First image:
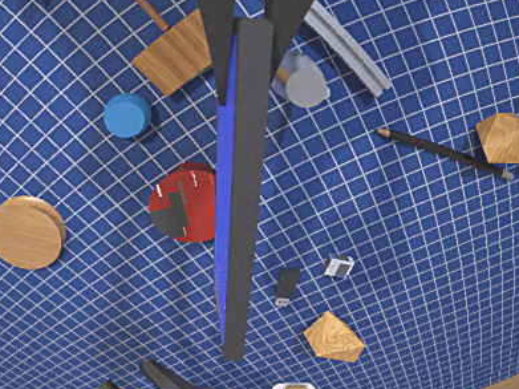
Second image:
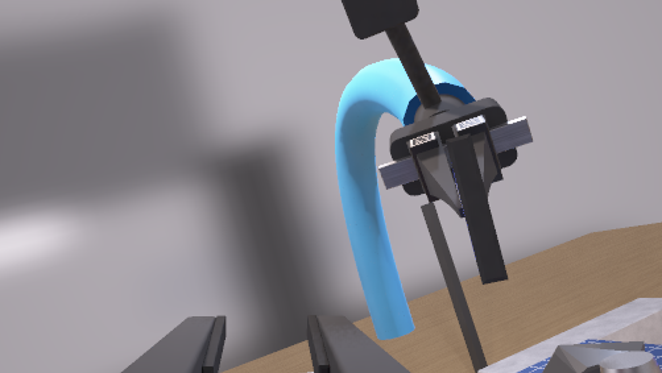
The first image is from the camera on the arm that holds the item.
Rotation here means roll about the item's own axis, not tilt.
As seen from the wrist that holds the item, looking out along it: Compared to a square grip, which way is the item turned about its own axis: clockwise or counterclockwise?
Counterclockwise
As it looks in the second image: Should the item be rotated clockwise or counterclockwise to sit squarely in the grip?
Counterclockwise
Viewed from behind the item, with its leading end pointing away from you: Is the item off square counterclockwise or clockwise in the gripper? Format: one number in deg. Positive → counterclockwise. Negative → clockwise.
4.1
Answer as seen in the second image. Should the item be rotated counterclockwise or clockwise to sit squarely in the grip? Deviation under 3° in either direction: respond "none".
Counterclockwise
